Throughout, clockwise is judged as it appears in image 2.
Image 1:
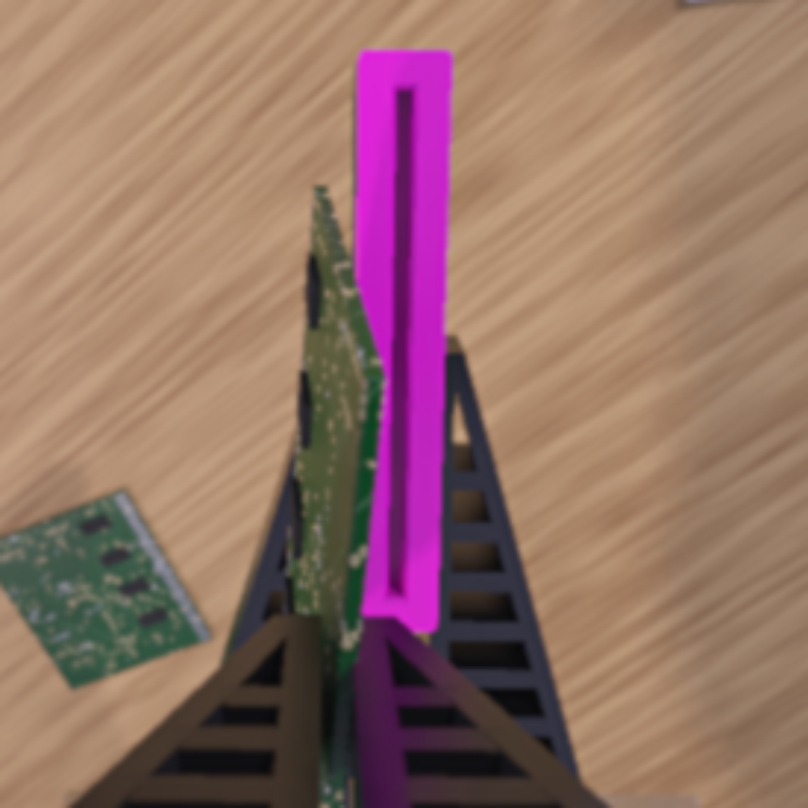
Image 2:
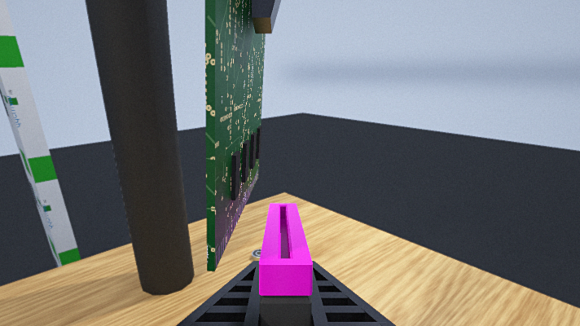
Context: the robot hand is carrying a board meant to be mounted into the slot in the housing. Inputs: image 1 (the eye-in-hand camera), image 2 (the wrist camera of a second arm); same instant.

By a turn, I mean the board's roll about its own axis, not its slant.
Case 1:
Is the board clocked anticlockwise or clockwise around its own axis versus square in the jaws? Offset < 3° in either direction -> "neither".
clockwise
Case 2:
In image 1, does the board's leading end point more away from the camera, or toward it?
away
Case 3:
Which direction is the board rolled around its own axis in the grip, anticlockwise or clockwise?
clockwise
